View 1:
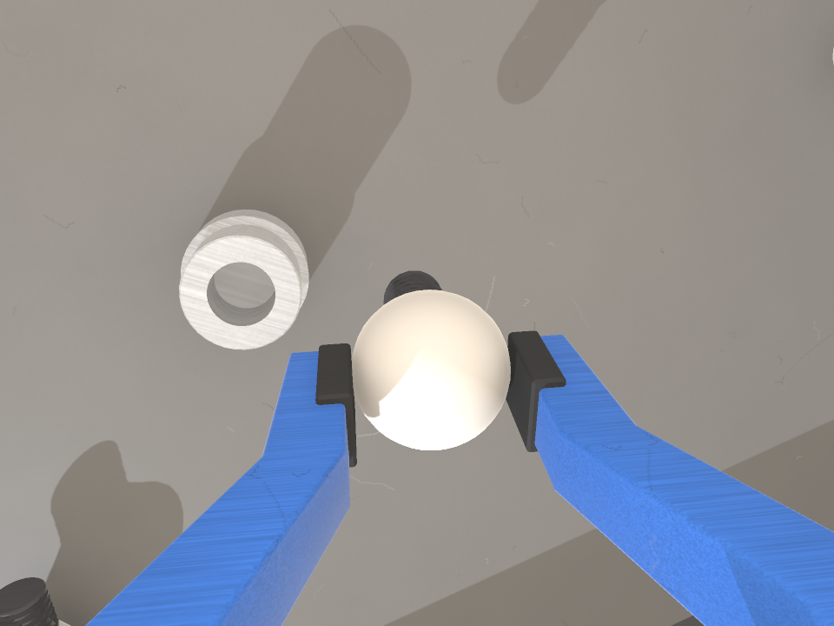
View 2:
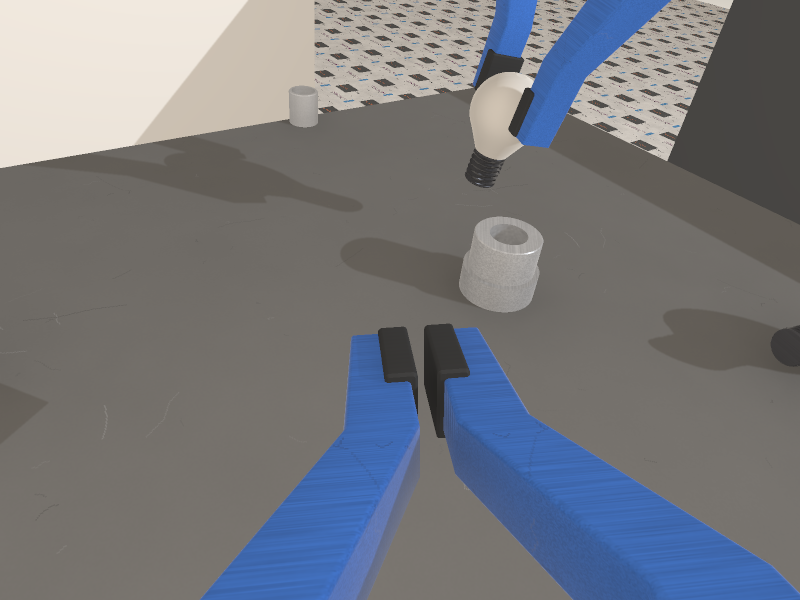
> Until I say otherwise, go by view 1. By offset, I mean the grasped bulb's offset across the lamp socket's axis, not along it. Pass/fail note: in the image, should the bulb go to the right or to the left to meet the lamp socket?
To the left
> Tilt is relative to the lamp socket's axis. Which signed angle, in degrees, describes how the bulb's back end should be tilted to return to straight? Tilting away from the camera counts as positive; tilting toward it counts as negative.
-8°
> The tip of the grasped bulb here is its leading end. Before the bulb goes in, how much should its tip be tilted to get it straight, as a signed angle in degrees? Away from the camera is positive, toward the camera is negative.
+8°
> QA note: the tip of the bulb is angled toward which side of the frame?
Right
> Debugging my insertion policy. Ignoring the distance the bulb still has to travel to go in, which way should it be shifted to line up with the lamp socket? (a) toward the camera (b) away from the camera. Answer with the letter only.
a
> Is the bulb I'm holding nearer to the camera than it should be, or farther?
It's farther than it should be.
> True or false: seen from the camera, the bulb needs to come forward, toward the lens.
True
